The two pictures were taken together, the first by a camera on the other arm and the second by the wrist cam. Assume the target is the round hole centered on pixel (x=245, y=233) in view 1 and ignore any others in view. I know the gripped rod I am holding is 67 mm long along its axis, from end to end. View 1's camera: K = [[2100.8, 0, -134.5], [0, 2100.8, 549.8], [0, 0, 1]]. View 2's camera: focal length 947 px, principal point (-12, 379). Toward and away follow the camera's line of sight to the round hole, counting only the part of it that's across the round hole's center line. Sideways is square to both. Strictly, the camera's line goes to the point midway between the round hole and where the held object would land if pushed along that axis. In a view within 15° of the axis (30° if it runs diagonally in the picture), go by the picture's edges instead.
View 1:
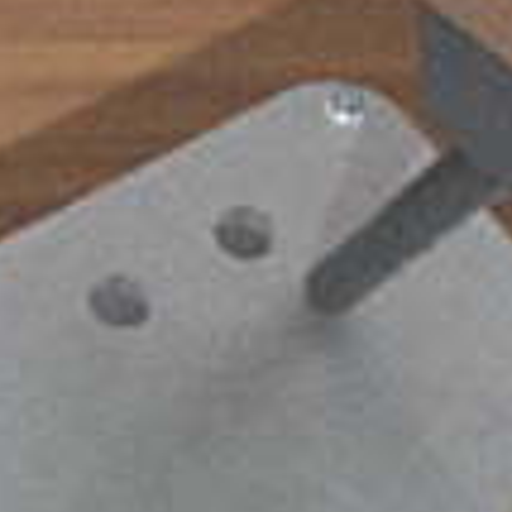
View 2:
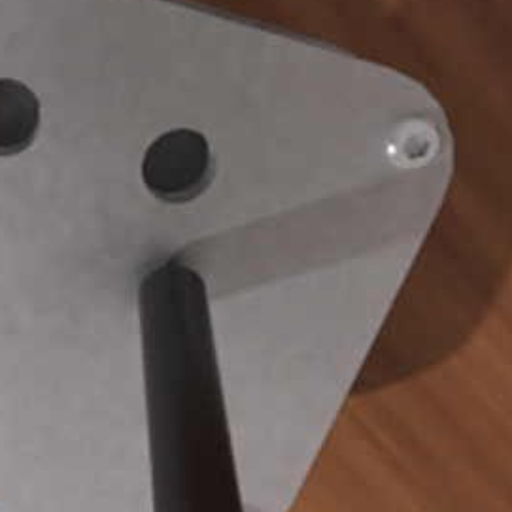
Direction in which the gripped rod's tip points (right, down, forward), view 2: [0.07, -0.66, 0.75]
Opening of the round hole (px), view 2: (179, 166)
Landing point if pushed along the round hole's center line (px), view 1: (328, 296)
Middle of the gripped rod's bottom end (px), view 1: (332, 287)
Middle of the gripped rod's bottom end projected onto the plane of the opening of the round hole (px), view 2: (168, 286)
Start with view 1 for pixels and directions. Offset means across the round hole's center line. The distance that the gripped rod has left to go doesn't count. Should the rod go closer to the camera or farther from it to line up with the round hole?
Farther
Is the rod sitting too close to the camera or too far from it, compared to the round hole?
Too close
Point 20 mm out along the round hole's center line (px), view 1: (280, 129)
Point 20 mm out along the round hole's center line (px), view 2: (227, 233)
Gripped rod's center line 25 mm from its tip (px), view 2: (194, 485)
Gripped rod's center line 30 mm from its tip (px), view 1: (447, 193)
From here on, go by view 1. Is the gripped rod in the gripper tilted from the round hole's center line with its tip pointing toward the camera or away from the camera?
Away
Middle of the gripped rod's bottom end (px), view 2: (171, 293)
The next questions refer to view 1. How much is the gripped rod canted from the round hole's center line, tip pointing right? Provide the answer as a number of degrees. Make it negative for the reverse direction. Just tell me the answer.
-12
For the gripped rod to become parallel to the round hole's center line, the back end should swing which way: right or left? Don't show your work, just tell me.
Left
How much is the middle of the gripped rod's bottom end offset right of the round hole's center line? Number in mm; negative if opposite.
11
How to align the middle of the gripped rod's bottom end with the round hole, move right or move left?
Left
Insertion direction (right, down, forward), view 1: [-0.02, 0.40, 0.91]
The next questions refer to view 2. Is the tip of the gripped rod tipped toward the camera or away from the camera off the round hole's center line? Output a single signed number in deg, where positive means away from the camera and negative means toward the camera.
-10
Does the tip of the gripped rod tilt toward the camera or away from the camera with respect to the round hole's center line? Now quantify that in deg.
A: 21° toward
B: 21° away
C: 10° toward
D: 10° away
C
